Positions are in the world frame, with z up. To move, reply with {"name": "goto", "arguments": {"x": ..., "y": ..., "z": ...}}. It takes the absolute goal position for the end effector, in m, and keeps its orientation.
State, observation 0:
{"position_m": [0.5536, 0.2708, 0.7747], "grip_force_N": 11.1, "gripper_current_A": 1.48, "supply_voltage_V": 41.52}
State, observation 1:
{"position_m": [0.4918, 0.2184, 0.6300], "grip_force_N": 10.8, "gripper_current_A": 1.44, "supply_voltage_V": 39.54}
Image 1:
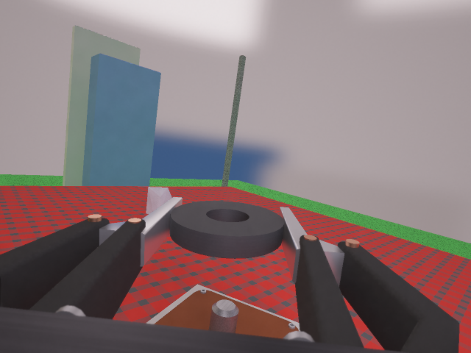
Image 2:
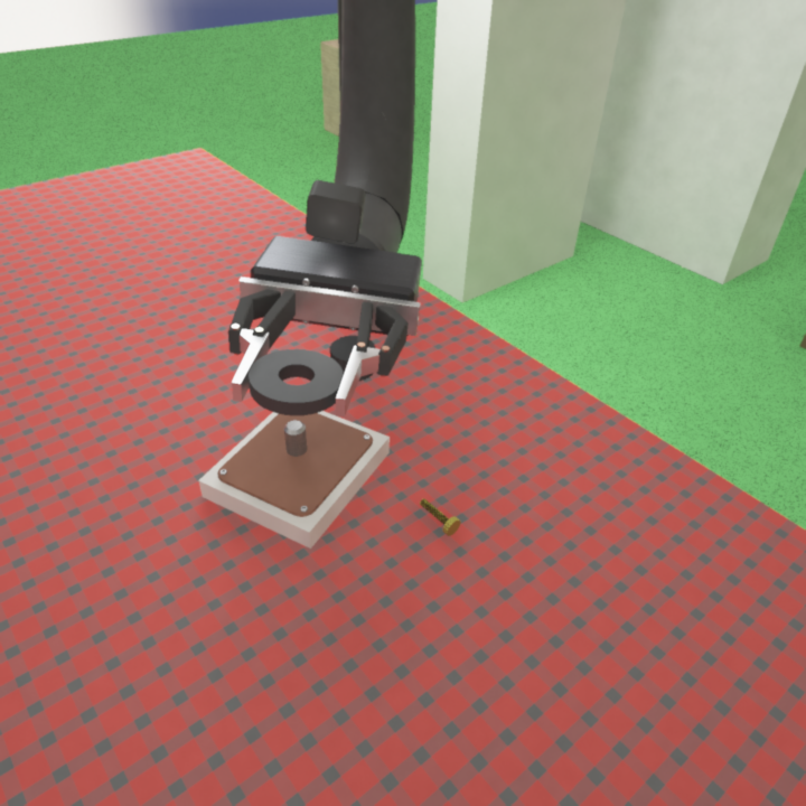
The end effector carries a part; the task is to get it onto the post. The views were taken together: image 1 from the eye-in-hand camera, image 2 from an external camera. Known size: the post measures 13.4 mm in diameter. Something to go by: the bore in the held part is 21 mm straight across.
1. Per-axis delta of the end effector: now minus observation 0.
[-0.0618, -0.0524, -0.1447]
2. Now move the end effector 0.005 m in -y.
{"name": "goto", "arguments": {"x": 0.4918, "y": 0.2134, "z": 0.6300}}
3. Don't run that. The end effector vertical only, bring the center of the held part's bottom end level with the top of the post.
{"name": "goto", "arguments": {"x": 0.4918, "y": 0.2184, "z": 0.5957}}
